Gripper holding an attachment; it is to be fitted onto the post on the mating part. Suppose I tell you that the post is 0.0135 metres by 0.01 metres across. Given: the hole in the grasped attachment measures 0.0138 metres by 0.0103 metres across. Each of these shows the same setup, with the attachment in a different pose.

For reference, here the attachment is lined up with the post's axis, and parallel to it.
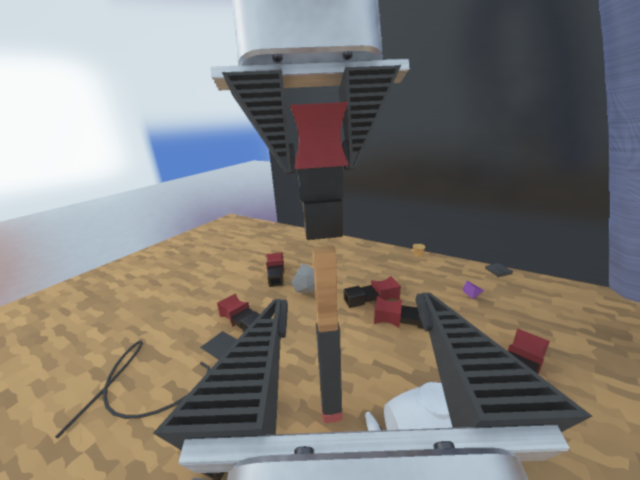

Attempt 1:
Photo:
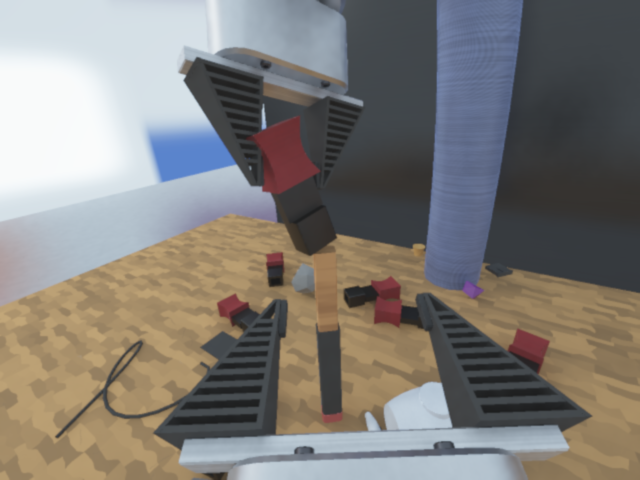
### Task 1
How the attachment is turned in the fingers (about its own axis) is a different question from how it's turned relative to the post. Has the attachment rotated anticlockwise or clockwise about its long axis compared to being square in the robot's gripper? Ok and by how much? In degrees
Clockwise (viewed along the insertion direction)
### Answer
clockwise, 4 deg

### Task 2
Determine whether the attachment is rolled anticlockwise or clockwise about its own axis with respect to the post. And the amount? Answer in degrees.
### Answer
anticlockwise, 29 deg

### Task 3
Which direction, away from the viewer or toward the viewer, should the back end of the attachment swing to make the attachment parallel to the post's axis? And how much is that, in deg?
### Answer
away, 2 deg

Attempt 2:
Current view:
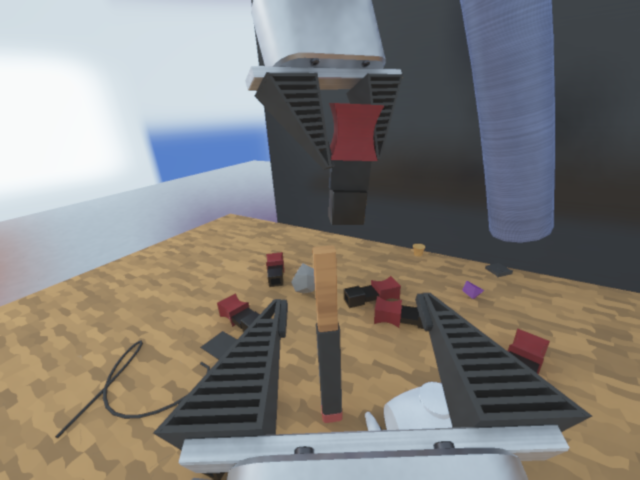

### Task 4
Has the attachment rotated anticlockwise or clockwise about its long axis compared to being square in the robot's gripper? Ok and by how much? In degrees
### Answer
clockwise, 26 deg

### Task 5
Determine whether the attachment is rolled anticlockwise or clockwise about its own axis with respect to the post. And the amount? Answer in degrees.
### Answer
clockwise, 1 deg

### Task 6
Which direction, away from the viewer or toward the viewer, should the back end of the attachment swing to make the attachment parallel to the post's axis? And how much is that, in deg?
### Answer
0 deg

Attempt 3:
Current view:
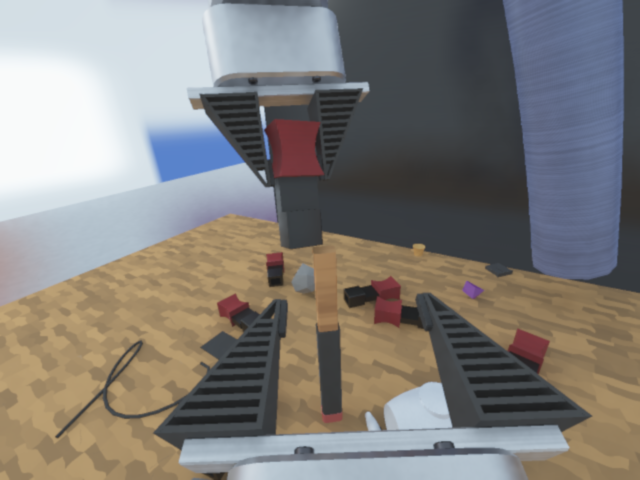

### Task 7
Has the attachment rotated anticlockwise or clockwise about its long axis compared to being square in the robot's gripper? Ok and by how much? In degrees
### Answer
anticlockwise, 12 deg

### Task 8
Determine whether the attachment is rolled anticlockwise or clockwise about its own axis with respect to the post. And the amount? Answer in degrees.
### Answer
anticlockwise, 21 deg

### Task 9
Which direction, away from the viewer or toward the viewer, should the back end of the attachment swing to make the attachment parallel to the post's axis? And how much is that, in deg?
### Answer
toward, 18 deg

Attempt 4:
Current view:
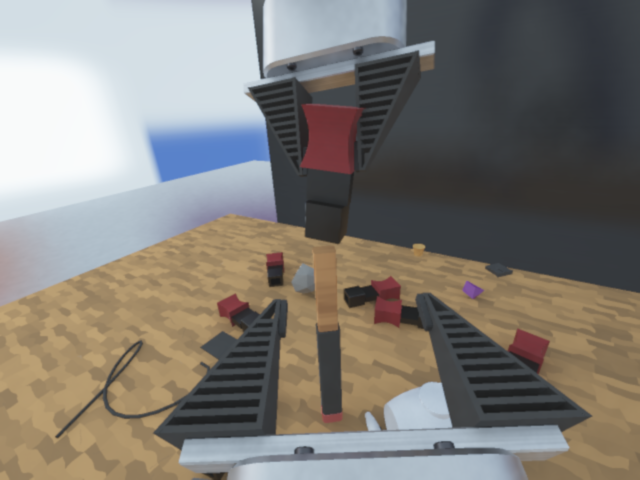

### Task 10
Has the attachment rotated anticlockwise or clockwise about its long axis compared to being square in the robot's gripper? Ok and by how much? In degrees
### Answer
0 deg

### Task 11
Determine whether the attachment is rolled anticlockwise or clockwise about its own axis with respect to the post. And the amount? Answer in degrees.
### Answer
clockwise, 26 deg

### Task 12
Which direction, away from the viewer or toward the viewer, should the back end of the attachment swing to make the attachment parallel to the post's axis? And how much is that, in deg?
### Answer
away, 2 deg

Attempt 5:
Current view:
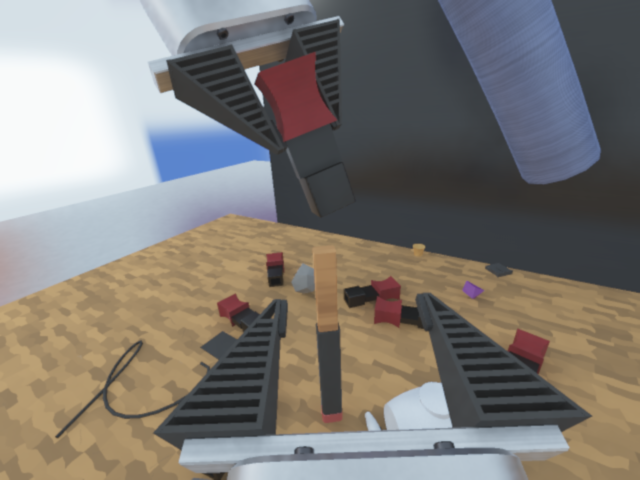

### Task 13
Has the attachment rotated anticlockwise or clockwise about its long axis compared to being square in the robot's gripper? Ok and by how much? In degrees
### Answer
clockwise, 14 deg

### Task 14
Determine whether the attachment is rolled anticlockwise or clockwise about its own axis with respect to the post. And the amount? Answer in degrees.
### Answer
anticlockwise, 12 deg

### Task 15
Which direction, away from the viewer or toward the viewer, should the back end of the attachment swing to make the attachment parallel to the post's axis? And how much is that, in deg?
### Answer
toward, 2 deg

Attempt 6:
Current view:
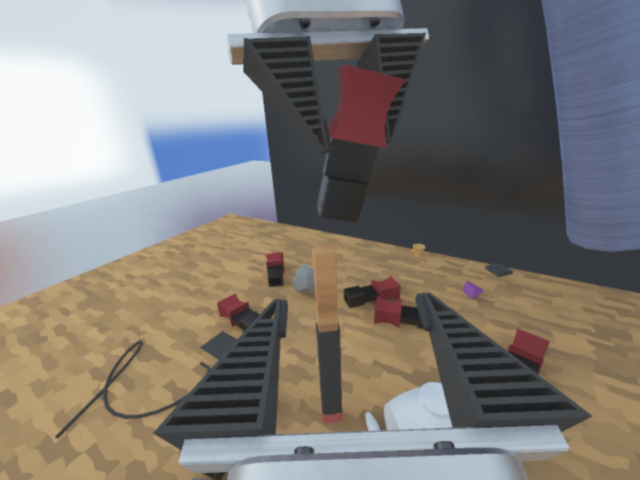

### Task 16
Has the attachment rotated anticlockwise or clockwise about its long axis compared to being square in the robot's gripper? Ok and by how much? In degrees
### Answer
clockwise, 14 deg

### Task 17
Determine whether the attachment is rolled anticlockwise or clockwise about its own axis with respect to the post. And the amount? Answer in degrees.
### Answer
anticlockwise, 1 deg

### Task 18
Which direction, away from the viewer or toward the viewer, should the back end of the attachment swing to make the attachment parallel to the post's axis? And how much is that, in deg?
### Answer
away, 2 deg

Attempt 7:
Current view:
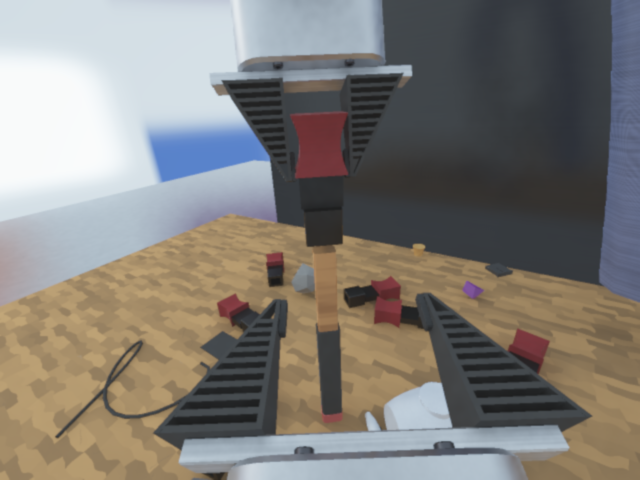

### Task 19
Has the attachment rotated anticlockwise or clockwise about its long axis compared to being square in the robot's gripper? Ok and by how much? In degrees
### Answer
clockwise, 2 deg

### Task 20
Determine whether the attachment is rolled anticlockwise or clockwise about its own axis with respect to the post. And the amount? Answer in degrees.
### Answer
clockwise, 2 deg

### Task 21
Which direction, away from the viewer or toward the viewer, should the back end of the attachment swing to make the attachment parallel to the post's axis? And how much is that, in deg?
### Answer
away, 1 deg
